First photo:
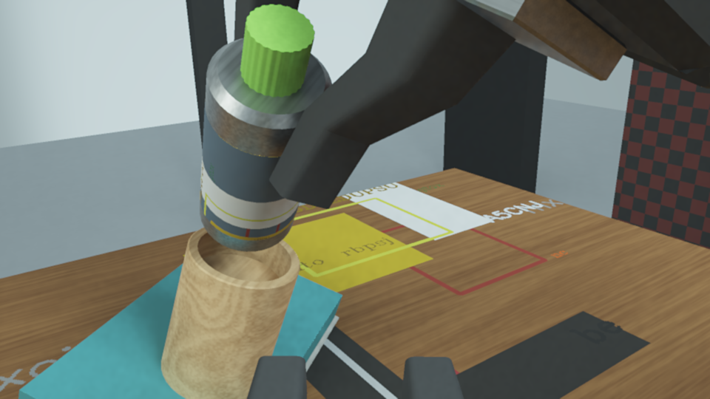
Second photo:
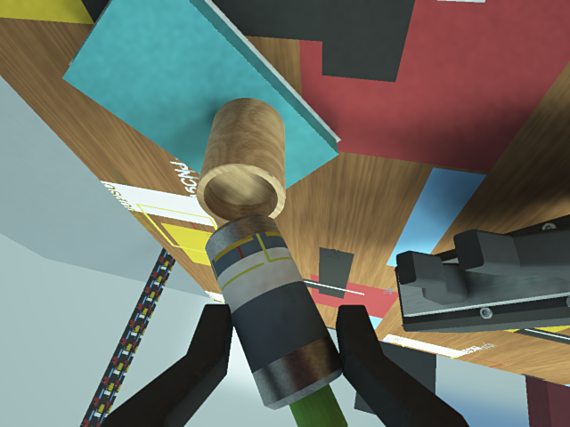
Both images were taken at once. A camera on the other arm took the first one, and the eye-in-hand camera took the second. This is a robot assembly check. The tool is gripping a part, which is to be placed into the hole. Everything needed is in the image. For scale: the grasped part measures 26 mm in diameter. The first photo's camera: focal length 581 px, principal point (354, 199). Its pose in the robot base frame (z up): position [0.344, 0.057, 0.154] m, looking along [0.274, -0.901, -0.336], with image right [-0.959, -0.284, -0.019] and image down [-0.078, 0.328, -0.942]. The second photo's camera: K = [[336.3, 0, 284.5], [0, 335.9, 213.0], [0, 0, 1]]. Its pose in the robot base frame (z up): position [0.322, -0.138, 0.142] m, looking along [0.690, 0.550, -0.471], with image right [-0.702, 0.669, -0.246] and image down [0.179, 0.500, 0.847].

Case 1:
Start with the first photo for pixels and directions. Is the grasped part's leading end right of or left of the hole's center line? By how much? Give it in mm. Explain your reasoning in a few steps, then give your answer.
Leading end at (247, 214), hole at (245, 252)
Gap along the axis ≈ 13.5 mm
Pushed straight in, it lands at (236, 253)
Its miss has a component of 8.5 px left
Scale that way ≈ 3.48 px/mm
Offset = 8.5 / 3.48 = 2.4 mm
Answer: left, 2.4 mm

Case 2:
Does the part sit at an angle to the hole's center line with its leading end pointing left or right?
right

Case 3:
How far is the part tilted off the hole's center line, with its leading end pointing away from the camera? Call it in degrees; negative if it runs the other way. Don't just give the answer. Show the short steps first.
If it were straight, the part would be seen about 61° from end-on
It's seen about 32° from end-on
Its back end leans 61 - 32 = 29° toward the camera, so its leading end points away from the camera
Answer: 29

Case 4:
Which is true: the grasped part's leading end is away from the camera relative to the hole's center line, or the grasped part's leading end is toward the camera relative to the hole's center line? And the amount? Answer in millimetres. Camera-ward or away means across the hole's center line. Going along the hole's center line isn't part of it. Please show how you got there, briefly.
The first photo: leading end at (247, 214), hole at (245, 252)
The second photo: leading end at (238, 231), hole at (240, 199)
Let g be the gap along the axis, d the offset away from the first photo's camera, and s the offset to the right in the first photo
s ≈ -2.4 mm
In the first photo it looks 10.6 mm out along the axis: 0.85 g + 0.53 d = 10.6
In the second photo it looks 0.6 mm across the axis (right is positive): -0.95 d + 0.31 s = 0.6
Solving: g = 13.4 mm, d = -1.4 mm
Answer: toward, 1.4 mm
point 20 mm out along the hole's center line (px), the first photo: (261, 193)
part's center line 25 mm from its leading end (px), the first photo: (256, 161)
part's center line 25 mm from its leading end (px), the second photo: (266, 296)
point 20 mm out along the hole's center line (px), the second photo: (235, 241)
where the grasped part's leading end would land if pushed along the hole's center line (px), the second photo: (242, 204)
